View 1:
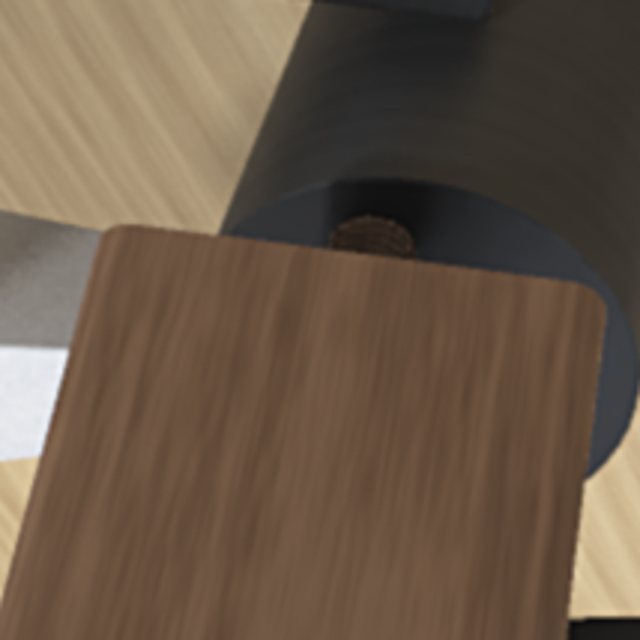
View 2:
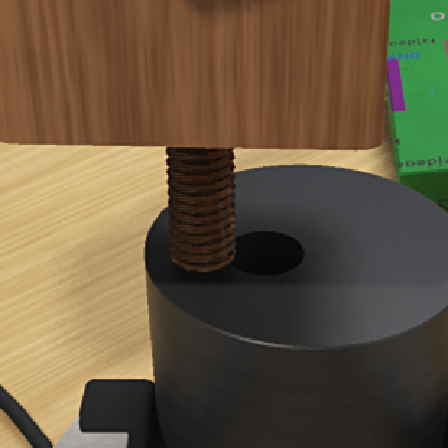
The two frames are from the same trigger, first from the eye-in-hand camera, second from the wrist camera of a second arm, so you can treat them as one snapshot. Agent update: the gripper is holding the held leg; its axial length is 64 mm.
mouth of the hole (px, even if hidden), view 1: [396, 314]
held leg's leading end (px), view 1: [372, 251]
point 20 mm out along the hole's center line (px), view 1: [329, 531]
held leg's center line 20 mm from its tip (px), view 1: [329, 474]
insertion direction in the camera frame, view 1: [0.22, -0.74, 0.63]
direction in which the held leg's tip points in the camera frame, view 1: [0.14, -0.76, 0.64]
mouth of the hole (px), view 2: [265, 252]
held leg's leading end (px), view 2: [203, 256]
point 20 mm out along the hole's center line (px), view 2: [266, 46]
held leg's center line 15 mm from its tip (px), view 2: [198, 97]
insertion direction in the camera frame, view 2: [-0.04, 0.77, 0.64]
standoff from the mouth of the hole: 1 mm
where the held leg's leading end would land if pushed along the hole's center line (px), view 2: [203, 263]
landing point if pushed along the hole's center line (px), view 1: [375, 243]

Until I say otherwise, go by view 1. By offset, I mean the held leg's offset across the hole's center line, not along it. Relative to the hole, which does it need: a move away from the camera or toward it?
away

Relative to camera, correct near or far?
Far

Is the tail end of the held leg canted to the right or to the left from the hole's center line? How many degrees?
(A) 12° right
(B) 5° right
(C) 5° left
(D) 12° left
B

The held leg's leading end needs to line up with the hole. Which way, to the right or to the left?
right
